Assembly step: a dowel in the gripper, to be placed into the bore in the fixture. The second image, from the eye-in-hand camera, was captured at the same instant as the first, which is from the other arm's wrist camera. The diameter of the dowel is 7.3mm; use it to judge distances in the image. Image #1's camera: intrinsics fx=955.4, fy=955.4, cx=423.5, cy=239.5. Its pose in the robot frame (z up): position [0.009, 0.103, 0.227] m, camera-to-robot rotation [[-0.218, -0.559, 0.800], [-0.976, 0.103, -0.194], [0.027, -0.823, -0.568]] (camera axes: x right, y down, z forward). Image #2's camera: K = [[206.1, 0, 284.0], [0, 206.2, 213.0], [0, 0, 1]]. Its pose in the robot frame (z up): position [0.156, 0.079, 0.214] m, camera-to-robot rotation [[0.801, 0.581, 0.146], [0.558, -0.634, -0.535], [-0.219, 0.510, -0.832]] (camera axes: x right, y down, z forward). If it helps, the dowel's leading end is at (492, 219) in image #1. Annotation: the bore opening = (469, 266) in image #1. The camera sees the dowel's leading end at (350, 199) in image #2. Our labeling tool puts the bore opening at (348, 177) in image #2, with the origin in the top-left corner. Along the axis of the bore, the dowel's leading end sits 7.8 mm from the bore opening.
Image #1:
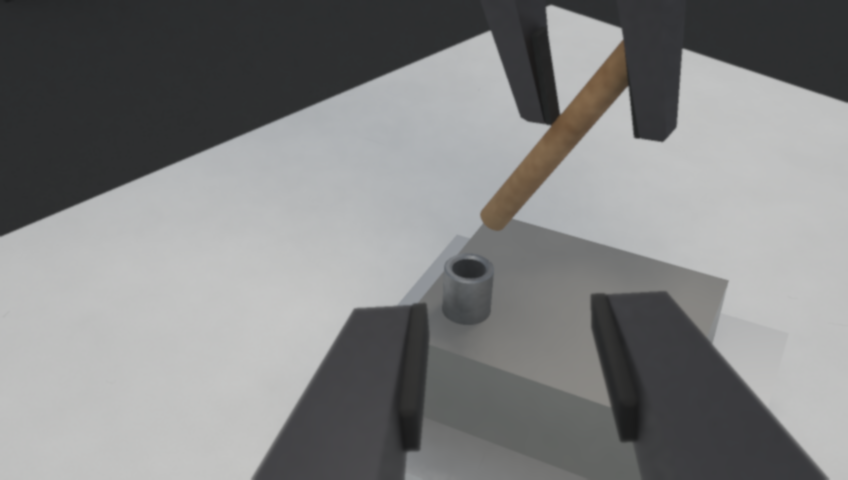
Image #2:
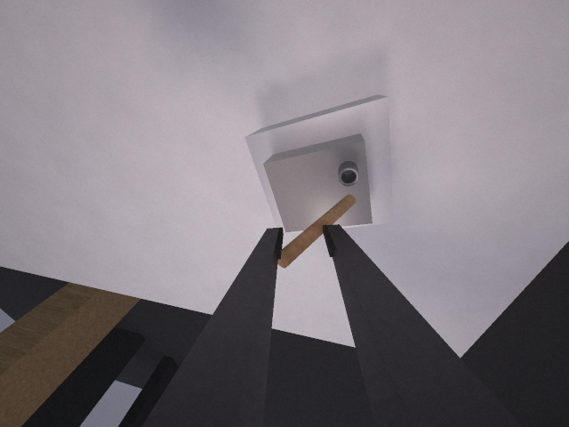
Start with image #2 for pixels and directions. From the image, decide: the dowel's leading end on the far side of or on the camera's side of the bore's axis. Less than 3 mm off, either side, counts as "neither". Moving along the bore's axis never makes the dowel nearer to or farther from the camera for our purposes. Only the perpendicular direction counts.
far side
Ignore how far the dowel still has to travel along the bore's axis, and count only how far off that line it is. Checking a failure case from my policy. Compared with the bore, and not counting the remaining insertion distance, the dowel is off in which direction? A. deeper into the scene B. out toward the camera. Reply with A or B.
A
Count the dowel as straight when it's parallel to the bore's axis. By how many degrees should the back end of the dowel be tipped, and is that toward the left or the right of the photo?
29°, toward the right.
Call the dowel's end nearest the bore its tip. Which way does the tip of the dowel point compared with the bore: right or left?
Right
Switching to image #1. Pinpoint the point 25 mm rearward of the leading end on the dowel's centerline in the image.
(544, 158)
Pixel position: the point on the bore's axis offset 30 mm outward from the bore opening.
(476, 163)
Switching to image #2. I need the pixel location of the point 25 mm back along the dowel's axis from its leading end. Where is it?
(328, 218)
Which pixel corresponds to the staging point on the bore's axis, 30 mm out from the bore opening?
(351, 198)
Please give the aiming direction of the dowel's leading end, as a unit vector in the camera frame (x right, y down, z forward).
[0.66, -0.46, 0.59]
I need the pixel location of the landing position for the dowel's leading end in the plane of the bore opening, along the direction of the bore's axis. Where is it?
(349, 194)
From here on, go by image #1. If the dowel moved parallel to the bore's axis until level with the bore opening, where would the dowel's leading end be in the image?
(490, 244)
